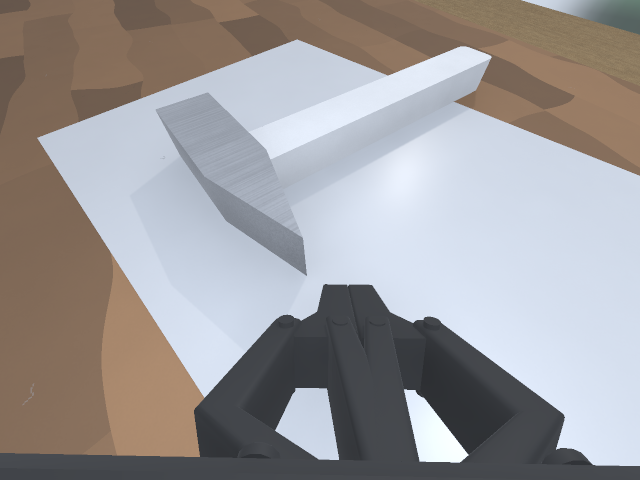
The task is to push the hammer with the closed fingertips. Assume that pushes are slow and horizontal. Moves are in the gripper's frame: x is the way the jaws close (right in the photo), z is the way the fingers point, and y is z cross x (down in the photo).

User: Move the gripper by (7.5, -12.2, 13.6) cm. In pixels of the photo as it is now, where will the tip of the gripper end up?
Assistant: (431, 85)

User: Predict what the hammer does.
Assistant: It slides, and turns counterclockwise by about 10° (seen from above).
